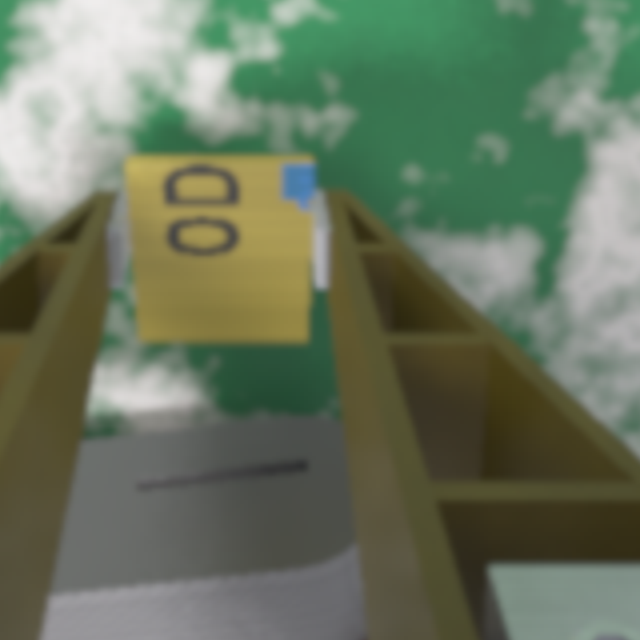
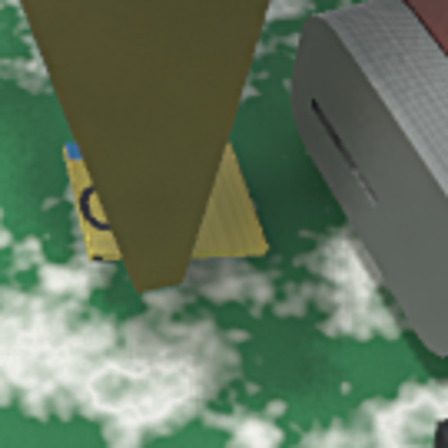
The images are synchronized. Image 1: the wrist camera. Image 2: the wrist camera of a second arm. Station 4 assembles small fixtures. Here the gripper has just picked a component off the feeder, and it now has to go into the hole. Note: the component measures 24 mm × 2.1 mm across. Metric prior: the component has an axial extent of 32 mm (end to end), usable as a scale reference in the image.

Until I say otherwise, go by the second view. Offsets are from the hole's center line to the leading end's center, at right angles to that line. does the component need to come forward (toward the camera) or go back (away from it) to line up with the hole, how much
forward, 9.3 mm
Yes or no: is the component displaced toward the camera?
No
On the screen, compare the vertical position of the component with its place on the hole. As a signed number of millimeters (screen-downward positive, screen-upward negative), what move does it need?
-2.7 mm
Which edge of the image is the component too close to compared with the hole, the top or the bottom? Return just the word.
bottom
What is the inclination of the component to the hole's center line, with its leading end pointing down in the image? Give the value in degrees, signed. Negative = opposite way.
15
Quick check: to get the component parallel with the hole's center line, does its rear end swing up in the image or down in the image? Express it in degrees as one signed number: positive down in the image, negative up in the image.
15
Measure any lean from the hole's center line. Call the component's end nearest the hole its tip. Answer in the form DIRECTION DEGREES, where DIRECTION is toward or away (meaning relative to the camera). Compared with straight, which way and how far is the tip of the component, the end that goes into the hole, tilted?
away 8
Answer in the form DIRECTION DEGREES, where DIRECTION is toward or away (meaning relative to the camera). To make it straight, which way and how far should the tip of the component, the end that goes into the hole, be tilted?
toward 8
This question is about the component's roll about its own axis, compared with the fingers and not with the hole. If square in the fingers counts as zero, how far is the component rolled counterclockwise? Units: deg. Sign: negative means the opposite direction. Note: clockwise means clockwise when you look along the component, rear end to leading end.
0
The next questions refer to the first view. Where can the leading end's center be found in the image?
(223, 337)
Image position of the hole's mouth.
(221, 475)
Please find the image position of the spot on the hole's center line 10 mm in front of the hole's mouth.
(210, 416)
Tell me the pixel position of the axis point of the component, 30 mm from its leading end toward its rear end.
(220, 171)
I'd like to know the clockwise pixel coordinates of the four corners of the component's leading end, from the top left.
(139, 332), (306, 332), (307, 342), (138, 342)
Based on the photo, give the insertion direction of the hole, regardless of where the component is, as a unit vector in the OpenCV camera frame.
[0.15, 0.91, 0.38]
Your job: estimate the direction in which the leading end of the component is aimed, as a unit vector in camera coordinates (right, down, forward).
[0.00, 0.80, 0.61]
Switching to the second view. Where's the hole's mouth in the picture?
(343, 151)
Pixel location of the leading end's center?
(247, 197)
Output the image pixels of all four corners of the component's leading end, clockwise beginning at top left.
(231, 143), (268, 248), (264, 255), (227, 150)
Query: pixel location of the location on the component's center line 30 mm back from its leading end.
(87, 200)
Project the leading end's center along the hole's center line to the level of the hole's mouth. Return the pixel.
(328, 171)
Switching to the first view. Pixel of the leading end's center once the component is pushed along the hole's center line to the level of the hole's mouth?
(241, 433)
